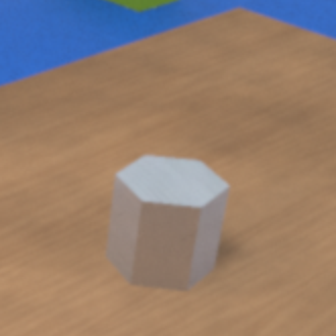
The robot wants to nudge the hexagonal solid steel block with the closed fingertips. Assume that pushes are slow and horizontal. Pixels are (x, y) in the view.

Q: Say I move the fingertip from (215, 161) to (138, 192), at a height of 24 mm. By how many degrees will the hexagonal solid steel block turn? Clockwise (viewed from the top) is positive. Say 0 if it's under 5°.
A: -19
